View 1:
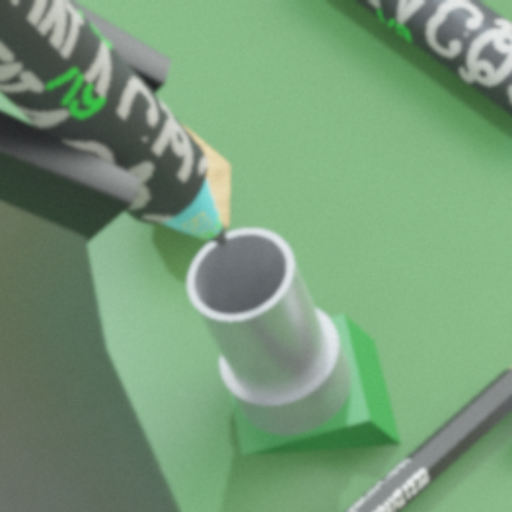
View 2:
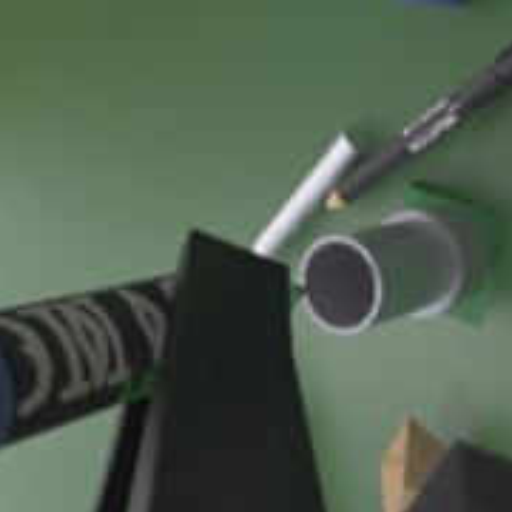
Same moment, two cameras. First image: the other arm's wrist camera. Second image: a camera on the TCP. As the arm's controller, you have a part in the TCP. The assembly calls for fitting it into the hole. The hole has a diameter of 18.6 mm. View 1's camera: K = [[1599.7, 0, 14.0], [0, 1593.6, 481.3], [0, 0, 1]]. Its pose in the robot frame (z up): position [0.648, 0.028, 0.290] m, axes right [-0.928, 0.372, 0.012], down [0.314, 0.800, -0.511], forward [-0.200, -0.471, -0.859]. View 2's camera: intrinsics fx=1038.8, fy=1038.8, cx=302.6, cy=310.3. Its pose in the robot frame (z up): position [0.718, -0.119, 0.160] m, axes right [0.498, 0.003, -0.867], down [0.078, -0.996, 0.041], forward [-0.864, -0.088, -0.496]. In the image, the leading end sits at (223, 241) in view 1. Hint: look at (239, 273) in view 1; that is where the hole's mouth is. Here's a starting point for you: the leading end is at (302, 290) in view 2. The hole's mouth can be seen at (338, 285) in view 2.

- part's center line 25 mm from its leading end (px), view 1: (163, 179)
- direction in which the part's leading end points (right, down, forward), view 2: [0.45, -0.15, 0.88]

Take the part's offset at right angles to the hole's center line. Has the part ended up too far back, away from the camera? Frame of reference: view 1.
No

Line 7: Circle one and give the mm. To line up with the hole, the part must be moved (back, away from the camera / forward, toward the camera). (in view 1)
Back, away from the camera, 1 mm
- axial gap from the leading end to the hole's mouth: 12 mm

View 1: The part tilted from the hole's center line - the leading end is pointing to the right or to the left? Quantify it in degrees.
11° right

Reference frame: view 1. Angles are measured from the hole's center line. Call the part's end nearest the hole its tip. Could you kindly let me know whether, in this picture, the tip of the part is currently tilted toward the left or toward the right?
The tip is tilted toward the right.
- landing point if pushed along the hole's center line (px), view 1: (241, 277)
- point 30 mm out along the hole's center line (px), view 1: (195, 181)
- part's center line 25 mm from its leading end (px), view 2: (239, 308)
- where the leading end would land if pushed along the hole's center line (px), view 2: (339, 280)

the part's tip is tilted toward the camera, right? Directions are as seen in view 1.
no

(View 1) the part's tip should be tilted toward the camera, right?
yes
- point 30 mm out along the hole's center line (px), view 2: (245, 311)

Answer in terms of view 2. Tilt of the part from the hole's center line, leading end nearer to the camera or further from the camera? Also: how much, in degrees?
11° further

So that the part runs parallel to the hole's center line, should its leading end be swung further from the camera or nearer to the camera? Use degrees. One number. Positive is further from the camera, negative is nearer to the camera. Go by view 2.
-11
